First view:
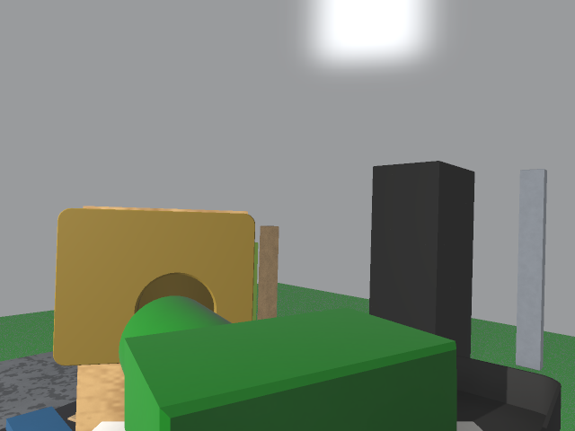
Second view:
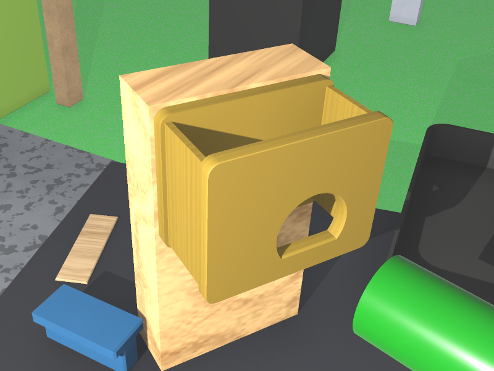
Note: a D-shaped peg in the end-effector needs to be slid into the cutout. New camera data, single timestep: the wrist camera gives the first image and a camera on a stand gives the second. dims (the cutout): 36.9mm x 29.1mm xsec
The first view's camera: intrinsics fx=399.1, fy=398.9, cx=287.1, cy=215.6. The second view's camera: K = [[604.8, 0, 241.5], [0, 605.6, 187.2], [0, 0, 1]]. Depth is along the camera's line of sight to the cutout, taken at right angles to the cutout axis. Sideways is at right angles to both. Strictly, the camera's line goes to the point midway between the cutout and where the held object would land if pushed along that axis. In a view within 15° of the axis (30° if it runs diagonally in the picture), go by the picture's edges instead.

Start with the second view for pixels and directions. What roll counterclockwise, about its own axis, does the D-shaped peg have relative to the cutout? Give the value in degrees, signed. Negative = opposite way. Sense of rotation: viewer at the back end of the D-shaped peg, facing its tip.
2
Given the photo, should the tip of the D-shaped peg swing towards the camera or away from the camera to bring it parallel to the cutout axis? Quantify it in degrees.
10° away
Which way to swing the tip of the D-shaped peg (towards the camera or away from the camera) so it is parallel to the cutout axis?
away
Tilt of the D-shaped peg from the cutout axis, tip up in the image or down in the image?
down
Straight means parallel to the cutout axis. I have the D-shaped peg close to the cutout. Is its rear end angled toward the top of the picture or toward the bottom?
Top
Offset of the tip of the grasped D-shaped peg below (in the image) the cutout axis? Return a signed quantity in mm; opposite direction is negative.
1
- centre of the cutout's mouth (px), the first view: (176, 312)
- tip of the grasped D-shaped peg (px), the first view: (170, 344)
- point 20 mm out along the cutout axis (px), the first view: (173, 322)
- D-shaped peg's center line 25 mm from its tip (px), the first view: (188, 365)
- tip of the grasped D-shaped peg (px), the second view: (379, 295)
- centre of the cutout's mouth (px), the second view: (312, 229)
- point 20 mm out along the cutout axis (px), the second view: (339, 255)
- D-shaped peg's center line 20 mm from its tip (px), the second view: (423, 321)
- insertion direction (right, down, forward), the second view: [-0.50, -0.51, 0.70]
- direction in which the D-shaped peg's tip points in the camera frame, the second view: [-0.73, -0.40, 0.55]
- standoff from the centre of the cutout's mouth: 45 mm
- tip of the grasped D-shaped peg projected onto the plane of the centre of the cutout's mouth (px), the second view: (312, 231)
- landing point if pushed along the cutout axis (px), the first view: (176, 315)
